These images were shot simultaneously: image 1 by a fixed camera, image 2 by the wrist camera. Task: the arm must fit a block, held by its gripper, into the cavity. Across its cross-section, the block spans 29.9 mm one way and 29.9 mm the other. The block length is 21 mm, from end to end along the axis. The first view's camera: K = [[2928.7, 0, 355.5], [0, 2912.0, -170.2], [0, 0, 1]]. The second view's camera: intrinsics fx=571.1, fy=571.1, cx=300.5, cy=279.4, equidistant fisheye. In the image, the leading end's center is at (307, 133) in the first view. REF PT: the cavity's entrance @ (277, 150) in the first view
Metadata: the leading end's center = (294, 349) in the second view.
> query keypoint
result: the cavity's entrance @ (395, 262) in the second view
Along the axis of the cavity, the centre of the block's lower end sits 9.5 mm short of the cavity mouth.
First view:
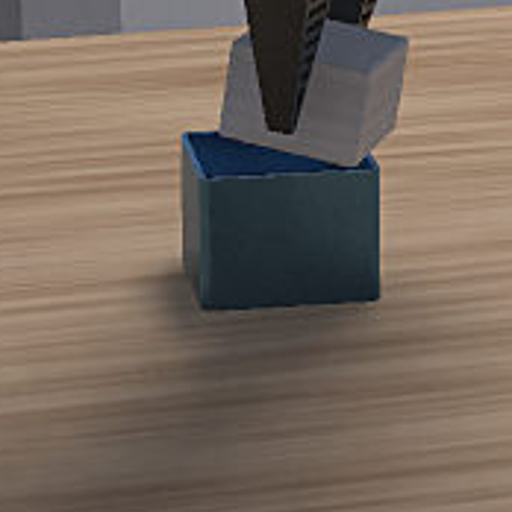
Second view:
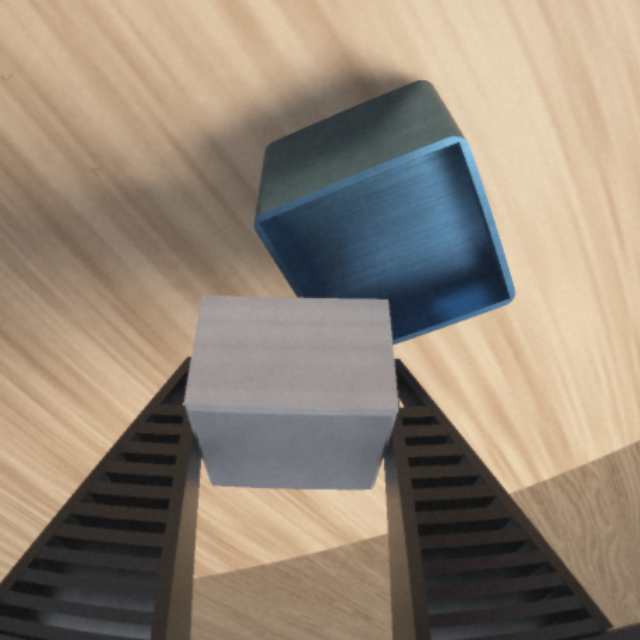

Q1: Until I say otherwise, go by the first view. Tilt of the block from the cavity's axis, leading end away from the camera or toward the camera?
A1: Away
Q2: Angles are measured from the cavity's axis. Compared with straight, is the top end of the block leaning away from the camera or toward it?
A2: Toward
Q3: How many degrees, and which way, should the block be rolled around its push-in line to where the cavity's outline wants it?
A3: 27° counterclockwise.
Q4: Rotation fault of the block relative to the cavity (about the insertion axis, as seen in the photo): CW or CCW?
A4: CW
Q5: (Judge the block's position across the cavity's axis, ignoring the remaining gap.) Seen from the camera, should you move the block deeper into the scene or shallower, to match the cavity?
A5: Deeper
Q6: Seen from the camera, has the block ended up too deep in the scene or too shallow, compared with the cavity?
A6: Too shallow
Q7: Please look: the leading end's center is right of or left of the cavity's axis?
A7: Right
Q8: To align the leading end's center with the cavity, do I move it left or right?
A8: Left
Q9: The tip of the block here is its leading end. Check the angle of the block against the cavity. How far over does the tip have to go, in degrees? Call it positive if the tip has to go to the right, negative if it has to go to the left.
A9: +9°
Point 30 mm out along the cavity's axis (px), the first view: (276, 17)
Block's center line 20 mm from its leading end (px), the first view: (321, 43)
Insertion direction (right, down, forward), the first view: [0.01, 0.99, 0.16]
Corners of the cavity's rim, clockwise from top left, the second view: (258, 222), (459, 141), (510, 298), (342, 357)
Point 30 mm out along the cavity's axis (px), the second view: (419, 389)
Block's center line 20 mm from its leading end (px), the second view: (291, 449)
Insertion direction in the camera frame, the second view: [0.01, -0.62, 0.79]
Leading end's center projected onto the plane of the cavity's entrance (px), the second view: (295, 314)
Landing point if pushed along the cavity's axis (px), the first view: (308, 177)
